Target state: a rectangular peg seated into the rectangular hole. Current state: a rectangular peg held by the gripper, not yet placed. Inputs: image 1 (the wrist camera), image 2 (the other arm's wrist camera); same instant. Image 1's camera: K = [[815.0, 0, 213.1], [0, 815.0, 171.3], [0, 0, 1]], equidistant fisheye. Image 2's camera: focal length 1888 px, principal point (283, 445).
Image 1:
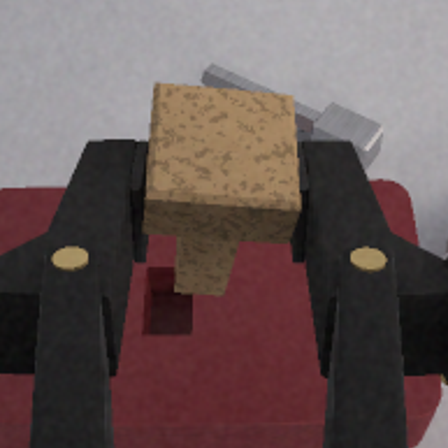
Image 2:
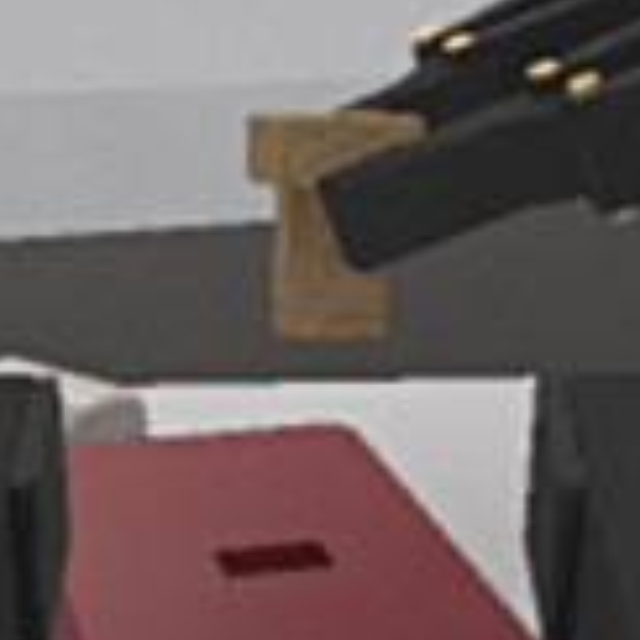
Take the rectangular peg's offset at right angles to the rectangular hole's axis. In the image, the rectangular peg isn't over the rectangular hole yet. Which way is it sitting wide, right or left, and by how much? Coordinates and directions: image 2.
Right, 8.5 mm
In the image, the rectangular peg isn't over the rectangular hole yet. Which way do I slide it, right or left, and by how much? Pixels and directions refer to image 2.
Left, 8.5 mm
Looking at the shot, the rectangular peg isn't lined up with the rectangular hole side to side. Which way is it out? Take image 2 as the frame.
Right
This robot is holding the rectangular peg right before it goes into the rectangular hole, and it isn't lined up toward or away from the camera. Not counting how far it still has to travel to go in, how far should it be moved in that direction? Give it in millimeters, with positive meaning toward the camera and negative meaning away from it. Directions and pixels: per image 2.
+12.2 mm
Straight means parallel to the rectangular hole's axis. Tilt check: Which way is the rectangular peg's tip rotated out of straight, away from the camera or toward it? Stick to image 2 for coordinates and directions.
The tip is rotated 10.3° toward the camera.
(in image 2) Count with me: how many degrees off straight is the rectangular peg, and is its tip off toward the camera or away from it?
10.3 degrees, toward the camera.
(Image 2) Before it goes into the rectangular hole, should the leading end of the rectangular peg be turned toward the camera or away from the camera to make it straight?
away
